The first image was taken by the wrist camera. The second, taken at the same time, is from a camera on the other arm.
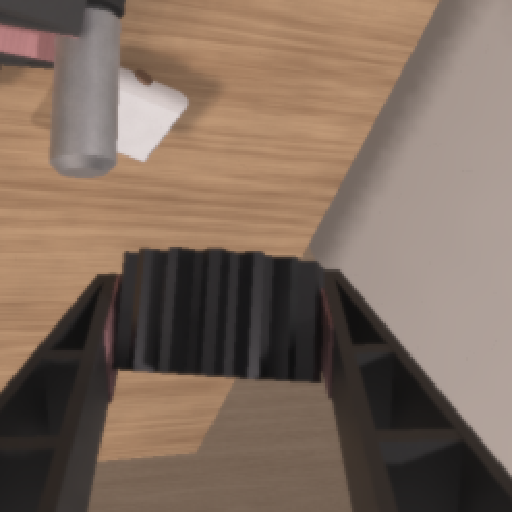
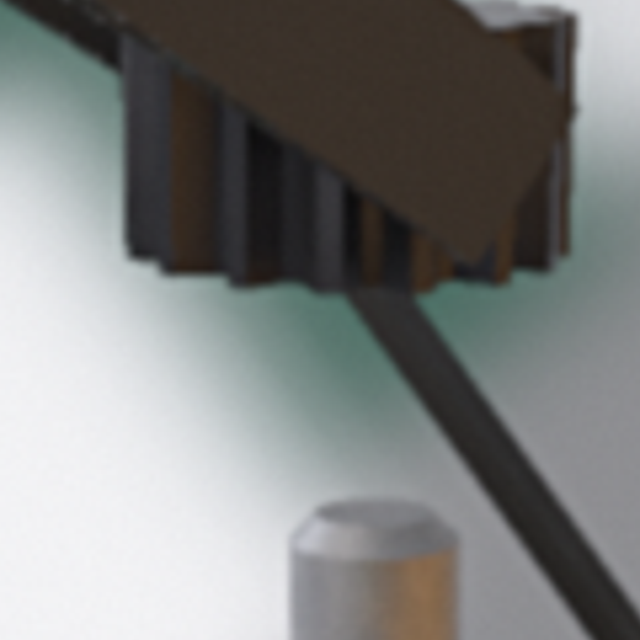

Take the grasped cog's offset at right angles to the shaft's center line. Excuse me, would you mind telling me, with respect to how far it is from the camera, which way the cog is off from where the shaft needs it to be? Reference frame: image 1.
Too far from the camera
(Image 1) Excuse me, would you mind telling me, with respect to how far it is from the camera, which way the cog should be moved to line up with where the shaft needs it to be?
Nearer the camera
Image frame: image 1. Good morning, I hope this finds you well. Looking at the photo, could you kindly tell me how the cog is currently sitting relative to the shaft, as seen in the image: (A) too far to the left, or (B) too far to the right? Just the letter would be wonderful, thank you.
B
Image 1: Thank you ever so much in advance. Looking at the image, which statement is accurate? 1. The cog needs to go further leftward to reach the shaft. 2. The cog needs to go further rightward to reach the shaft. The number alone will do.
1
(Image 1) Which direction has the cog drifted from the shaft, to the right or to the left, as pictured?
It has drifted to the right.
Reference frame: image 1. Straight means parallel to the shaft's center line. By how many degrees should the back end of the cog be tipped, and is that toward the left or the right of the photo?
5°, toward the right.
